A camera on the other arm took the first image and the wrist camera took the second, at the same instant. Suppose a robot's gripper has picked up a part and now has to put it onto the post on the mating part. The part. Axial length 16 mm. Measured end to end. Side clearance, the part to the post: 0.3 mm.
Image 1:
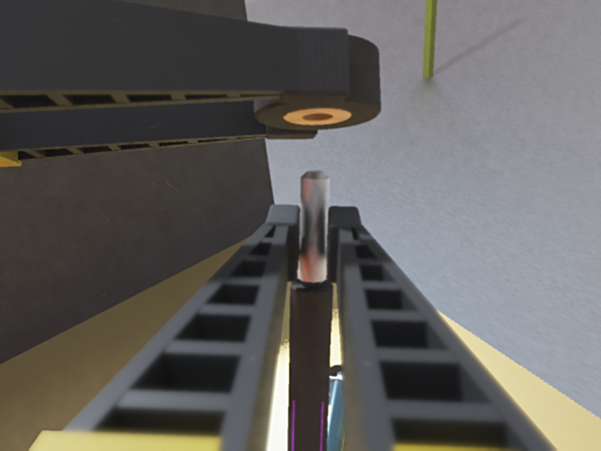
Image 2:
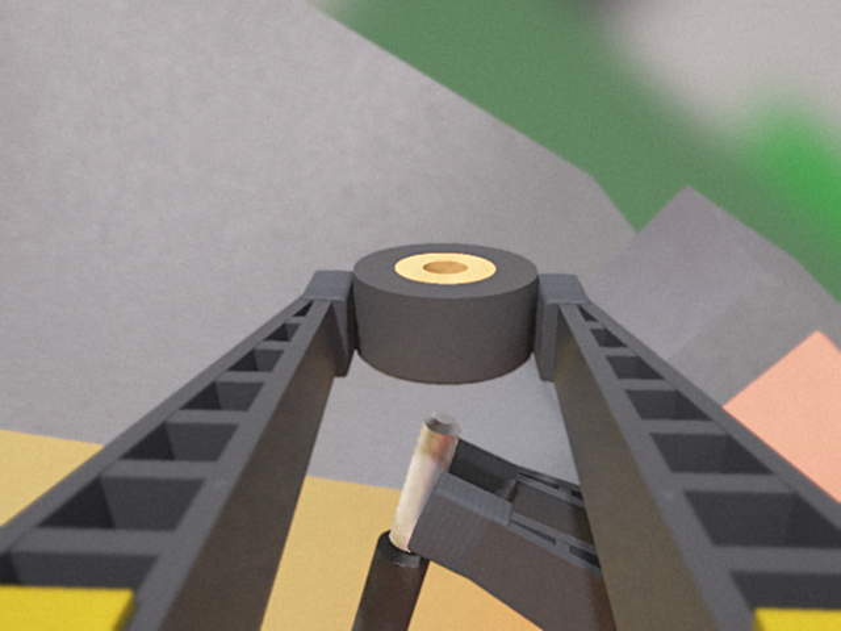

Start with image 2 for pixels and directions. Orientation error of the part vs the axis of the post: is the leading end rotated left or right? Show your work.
Leading end at (443,347)
10 mm back along its center line: (444,297)
If it were straight, that would be at (458,299)
The difference has a component of 13.4 px left
At about 5.46 px/mm, that's 13.4 / 5.46 = 2.5 mm
Its tail end leans asin(2.5 / 10) = 14° that way, so its leading end points right
Answer: Right

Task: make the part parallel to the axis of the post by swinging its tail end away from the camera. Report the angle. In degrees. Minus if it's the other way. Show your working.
If it were straight, the part would be seen about 69° from end-on
It's seen about 67° from end-on
Its tail end leans 69 - 67 = 2° closer to the camera, so its leading end points farther from the camera
Answer: 2

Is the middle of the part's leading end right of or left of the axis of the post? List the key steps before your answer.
Leading end at (443,347), post at (444,418)
Gap along the axis ≈ 13.8 mm
Pushed straight on, it lands at (425,411)
Its miss has a component of 21.1 px left
Scale that way ≈ 5.17 px/mm
Offset = 21.1 / 5.17 = 4.1 mm
Answer: Left

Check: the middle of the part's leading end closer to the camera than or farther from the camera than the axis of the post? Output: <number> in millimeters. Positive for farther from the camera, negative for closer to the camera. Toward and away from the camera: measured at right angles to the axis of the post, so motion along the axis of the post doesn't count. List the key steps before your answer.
Image 2: leading end at (443,347), post at (444,418)
Image 1: leading end at (317,117), post at (315,171)
Let g be the gap along the axis, d the offset away from image 2's camera, and s the offset to the right in image 2
s ≈ -4.1 mm
In image 2 it looks 12.5 mm out along the axis: 0.89 g + 0.45 d + 0.01 s = 12.5
In image 1 it looks 0.2 mm across the axis (right is positive): 1.0 d + 0.05 s = 0.2
Solving: g = 13.9 mm, d = 0.4 mm
Answer: 0.4
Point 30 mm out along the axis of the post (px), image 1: (319,50)
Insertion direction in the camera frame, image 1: [-0.02, 0.98, 0.21]
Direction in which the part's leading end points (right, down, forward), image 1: [0.03, 1.00, -0.03]
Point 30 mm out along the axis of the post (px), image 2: (489,274)
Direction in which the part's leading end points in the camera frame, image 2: [0.00, 0.93, 0.36]
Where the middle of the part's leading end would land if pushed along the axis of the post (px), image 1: (316,169)

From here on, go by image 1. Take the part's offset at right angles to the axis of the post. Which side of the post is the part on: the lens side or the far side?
the far side

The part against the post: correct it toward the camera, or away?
toward the camera
